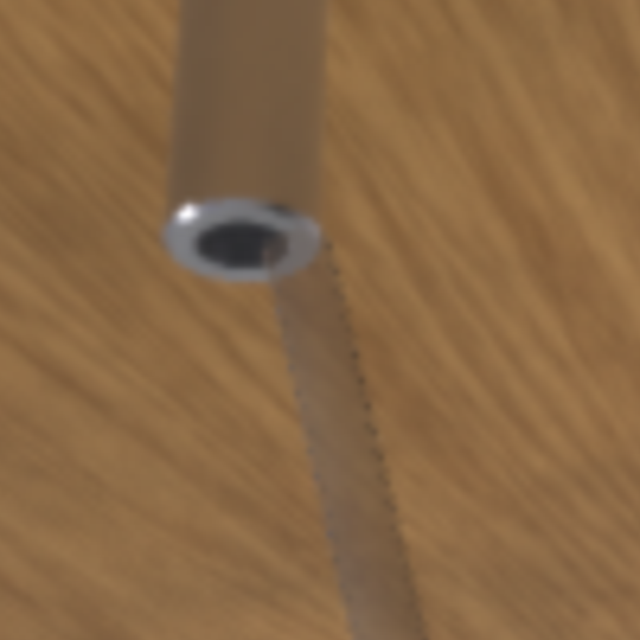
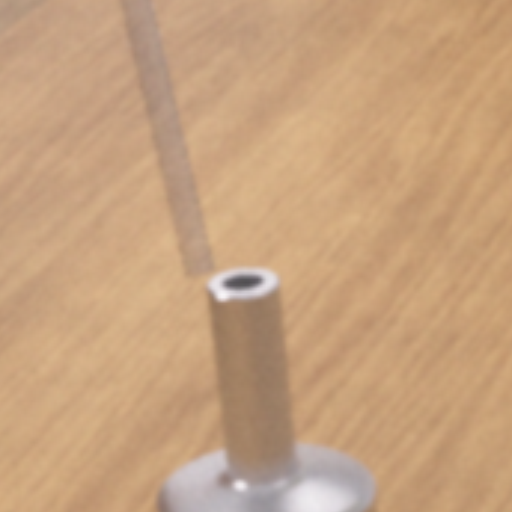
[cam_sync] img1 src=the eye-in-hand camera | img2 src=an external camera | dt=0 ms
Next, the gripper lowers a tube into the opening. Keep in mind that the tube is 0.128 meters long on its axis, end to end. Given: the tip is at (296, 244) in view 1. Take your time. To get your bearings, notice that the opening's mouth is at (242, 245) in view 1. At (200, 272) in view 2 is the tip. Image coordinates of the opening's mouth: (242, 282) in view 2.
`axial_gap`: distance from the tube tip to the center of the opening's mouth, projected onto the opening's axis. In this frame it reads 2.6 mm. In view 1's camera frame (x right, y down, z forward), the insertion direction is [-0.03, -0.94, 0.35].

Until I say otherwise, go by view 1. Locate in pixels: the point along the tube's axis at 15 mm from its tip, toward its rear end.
(346, 456)
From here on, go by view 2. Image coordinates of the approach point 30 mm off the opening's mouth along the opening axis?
(222, 90)
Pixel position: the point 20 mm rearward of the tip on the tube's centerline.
(169, 141)
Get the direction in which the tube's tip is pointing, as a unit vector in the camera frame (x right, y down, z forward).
[0.25, 0.95, 0.18]
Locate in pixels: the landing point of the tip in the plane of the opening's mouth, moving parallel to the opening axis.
(201, 288)
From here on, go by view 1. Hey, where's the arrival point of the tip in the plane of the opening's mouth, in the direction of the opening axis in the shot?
(297, 210)
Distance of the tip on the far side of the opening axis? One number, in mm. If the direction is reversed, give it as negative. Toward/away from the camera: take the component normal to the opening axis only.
-5
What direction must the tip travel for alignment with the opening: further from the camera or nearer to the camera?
further
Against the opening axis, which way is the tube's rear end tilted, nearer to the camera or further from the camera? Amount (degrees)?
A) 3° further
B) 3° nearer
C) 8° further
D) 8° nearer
A
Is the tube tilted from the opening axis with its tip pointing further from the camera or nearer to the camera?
nearer
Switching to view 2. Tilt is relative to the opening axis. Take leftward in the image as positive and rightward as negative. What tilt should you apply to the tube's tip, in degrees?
7°
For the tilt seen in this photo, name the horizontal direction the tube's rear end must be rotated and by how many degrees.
Right, 7°
